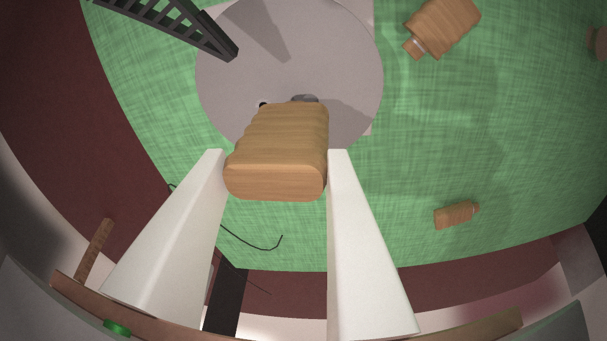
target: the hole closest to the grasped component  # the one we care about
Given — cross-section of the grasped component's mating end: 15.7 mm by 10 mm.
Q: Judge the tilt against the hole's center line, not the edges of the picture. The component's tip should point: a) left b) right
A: a
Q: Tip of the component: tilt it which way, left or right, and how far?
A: 2° to the left
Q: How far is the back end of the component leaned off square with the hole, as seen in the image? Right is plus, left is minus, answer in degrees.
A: -2°
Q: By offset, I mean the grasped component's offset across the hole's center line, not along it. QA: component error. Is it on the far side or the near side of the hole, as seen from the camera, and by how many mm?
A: Far side, 1.0 mm
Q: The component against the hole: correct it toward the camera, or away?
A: toward the camera
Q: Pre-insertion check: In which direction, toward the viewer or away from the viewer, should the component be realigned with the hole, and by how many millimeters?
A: Toward the viewer, 1.0 mm
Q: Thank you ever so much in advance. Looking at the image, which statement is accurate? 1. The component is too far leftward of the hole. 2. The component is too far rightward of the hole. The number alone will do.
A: 1
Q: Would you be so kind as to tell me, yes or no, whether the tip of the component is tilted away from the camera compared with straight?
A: Yes
